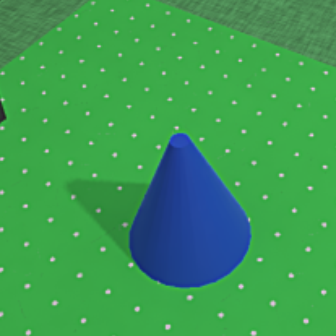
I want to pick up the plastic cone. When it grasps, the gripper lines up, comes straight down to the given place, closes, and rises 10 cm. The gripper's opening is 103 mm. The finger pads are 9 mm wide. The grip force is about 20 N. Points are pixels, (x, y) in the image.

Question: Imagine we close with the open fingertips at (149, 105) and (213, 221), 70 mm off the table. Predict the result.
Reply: It's held firmly, and lifts cleanly.
